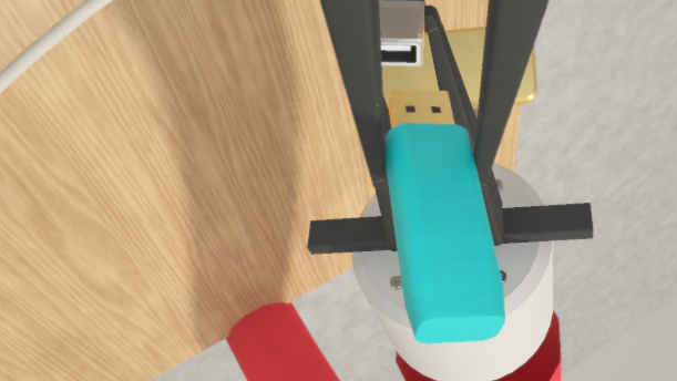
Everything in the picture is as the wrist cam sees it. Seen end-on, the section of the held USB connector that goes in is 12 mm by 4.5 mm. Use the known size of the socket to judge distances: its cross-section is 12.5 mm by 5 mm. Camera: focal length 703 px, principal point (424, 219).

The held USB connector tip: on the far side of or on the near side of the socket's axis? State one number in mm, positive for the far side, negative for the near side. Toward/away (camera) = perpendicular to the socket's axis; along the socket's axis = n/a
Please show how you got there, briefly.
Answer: Tip at (417, 97), socket at (387, 53)
Gap along the axis ≈ 12.3 mm
Pushed straight in, it lands at (419, 56)
Its miss has a component of 1.1 px to the far side
Scale that way ≈ 3.53 px/mm
Offset = 1.1 / 3.53 = 0.3 mm
=> 0.3
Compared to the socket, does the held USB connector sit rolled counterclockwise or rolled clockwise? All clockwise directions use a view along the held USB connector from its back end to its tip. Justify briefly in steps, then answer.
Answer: Across its tip, its midline runs from (389, 96) to (445, 98)
Matched to the socket, that would run from (388, 99) to (446, 94)
So it's rolled about 10° clockwise
=> clockwise
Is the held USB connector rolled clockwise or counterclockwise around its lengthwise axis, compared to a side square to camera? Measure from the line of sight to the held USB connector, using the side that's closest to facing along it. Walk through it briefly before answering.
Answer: Across its tip, its midline runs from (389, 96) to (445, 98)
Square to the camera, that would run from (389, 102) to (446, 91)
So it's rolled about 17° clockwise
=> clockwise
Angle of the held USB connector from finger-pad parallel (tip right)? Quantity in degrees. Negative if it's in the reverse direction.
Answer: -9
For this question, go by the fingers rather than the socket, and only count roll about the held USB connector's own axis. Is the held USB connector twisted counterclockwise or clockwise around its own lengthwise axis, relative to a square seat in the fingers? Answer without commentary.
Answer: clockwise
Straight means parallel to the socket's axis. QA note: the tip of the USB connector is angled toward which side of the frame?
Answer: Left
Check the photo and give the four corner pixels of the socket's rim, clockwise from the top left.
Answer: (358, 43), (416, 45), (416, 62), (359, 61)
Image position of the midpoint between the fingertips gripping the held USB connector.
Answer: (428, 184)
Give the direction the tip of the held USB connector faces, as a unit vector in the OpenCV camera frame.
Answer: [-0.14, -0.81, 0.57]
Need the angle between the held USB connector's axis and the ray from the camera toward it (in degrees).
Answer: 46°
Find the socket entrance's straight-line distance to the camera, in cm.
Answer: 15.6 cm
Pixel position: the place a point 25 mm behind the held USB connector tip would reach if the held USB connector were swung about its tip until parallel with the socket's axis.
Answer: (413, 193)
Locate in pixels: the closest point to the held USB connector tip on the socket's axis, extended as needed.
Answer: (384, 93)
